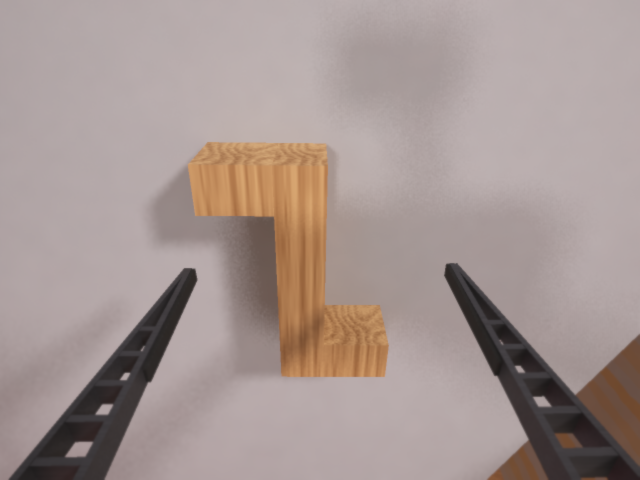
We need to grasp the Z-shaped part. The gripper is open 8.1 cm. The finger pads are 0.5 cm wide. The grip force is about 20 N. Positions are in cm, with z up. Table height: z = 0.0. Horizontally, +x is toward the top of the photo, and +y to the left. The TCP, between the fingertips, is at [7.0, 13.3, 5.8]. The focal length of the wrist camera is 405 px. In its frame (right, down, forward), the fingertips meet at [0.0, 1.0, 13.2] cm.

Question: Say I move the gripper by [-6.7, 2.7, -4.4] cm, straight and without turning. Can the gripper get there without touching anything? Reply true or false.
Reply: false

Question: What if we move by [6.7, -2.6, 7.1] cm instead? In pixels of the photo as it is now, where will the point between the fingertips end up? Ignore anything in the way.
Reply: [602, 86]

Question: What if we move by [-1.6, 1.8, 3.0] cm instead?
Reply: [258, 377]

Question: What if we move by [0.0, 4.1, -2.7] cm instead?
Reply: [214, 234]

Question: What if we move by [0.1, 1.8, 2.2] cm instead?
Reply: [255, 313]

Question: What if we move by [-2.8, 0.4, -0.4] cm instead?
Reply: [310, 329]

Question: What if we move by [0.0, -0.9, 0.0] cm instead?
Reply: [348, 271]

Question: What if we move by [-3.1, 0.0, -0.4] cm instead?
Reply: [320, 335]
